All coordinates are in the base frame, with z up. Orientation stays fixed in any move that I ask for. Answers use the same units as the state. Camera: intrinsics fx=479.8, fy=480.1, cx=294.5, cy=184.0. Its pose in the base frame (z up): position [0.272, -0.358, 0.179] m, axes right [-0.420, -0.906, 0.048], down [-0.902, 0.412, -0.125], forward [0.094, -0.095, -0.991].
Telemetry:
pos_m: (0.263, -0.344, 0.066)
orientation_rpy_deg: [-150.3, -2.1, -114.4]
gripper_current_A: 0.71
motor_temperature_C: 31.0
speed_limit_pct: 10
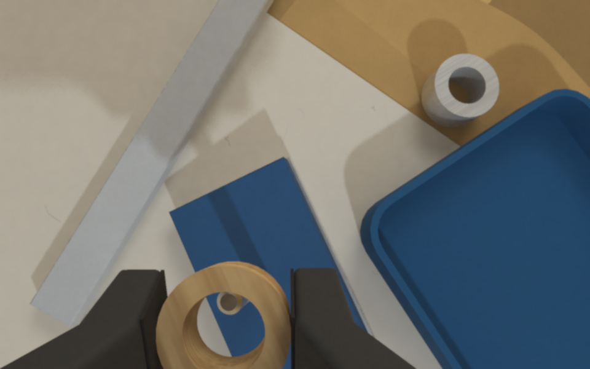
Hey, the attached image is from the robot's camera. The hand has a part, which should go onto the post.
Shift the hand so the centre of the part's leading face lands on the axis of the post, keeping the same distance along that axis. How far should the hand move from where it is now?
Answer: (0.004, 0.001, 0.000)
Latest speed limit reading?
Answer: 10%
